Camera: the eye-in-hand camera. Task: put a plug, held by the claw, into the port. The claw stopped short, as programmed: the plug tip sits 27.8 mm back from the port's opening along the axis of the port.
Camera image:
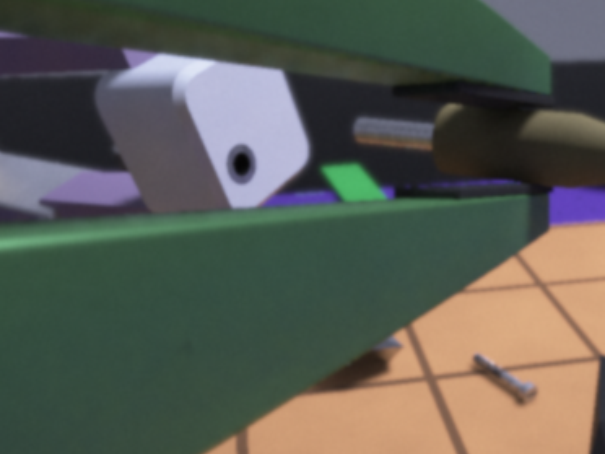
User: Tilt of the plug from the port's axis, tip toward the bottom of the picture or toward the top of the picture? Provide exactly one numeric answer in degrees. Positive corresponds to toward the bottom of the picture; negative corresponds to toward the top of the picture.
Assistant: -5

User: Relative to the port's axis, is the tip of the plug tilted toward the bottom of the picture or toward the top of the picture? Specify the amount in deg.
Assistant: 5° up

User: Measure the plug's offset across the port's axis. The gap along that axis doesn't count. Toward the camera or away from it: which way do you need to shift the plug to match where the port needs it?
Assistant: Away

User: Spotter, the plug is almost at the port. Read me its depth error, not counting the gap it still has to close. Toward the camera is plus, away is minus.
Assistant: +0.9 mm
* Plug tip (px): (357, 129)
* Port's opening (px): (241, 164)
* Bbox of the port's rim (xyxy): [232, 152, 250, 176]
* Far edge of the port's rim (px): (250, 164)
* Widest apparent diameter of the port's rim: 24 px
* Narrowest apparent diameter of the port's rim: 18 px
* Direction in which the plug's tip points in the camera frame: [-0.86, -0.16, 0.49]
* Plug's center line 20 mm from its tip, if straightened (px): (461, 129)
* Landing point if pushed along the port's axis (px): (237, 129)
